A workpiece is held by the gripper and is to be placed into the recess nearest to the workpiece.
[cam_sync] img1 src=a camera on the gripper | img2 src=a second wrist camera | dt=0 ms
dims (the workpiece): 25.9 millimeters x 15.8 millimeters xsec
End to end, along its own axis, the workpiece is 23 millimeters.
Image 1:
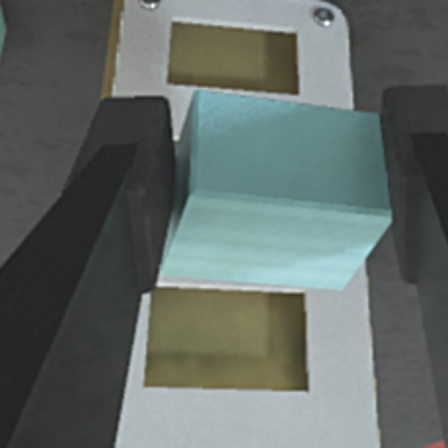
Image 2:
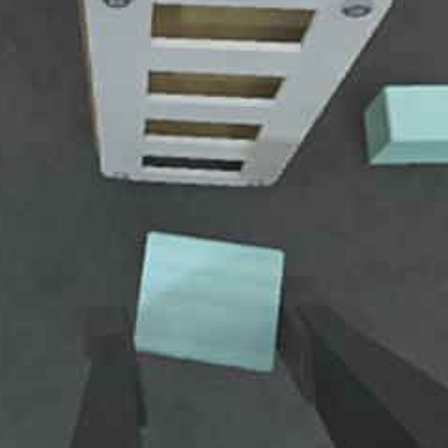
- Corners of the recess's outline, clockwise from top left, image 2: [147, 70], [288, 76], [274, 107], [145, 100]
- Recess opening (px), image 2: [213, 89]
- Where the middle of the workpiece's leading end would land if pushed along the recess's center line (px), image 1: [224, 309]
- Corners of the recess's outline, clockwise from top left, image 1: [151, 281], [306, 289], [309, 392], [143, 387]
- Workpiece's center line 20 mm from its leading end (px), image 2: [200, 346]
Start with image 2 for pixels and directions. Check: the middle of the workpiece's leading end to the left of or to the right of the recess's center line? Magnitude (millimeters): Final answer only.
Right, 1 mm
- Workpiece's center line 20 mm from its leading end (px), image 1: [288, 160]
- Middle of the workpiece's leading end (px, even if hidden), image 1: [252, 232]
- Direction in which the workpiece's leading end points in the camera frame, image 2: [0.16, -0.96, 0.23]
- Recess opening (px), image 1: [228, 335]
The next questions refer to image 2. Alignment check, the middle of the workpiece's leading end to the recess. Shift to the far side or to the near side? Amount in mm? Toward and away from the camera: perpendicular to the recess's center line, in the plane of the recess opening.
Near side, 5 mm
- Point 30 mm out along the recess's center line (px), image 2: [209, 231]
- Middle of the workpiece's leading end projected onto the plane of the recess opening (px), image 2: [215, 97]
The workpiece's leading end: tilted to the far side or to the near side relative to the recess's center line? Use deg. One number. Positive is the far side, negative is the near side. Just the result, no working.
-3
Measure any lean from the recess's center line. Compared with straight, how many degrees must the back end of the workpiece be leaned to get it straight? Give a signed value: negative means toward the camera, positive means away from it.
-3°
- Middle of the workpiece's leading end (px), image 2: [212, 246]
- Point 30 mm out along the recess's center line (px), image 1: [256, 268]
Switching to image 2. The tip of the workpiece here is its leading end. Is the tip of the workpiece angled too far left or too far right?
Too far right
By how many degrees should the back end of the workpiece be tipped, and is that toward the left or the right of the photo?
5°, toward the right.
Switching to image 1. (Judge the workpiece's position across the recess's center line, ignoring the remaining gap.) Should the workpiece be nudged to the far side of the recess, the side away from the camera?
No
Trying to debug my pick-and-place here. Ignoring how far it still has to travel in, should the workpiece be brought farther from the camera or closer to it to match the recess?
Closer
